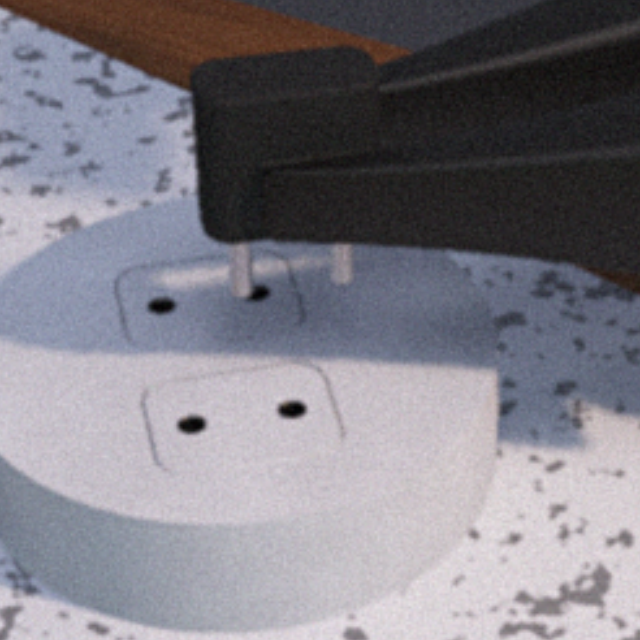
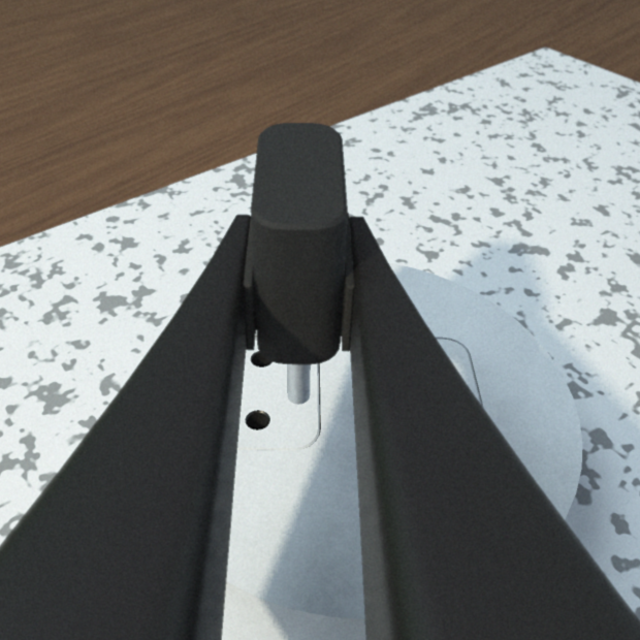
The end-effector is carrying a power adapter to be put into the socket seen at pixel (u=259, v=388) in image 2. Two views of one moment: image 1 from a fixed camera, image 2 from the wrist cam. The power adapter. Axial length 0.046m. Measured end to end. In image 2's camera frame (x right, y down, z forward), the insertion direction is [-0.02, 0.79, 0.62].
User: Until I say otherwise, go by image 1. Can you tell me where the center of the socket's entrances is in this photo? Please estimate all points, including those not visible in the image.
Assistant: [242, 417]
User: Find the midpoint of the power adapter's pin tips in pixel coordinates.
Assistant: [292, 285]
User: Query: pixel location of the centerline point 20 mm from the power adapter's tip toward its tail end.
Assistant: [289, 196]
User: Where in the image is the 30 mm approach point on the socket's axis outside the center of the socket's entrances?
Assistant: [233, 288]
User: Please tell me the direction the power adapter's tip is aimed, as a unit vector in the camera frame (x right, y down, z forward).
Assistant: [-0.04, 0.75, 0.66]
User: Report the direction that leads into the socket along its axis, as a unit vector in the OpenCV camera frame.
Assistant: [-0.03, 0.76, 0.65]
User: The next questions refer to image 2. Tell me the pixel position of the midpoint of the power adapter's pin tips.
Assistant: [299, 361]
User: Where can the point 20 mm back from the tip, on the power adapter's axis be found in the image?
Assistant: [299, 287]
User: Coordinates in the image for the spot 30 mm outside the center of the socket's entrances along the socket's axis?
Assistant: [256, 292]
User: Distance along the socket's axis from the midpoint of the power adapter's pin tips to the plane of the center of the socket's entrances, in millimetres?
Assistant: 22.0 mm
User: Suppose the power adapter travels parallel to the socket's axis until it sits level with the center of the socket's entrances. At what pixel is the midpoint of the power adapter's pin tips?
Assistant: [298, 430]
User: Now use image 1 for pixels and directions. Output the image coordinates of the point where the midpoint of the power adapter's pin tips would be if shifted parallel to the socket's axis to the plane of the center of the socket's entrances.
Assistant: [296, 377]
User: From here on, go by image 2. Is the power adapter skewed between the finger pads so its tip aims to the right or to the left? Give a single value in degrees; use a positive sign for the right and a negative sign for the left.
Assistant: 0
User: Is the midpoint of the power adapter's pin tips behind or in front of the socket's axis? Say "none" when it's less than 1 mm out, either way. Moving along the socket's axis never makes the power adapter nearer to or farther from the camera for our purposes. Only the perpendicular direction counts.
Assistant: in front
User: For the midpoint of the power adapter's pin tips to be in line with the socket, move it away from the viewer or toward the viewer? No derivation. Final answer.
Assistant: away
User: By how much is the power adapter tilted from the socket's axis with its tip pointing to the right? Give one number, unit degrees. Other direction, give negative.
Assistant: 0
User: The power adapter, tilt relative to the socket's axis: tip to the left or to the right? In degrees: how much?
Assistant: 0°
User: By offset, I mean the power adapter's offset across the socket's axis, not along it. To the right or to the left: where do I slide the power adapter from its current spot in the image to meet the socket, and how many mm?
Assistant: To the left, 8.6 mm
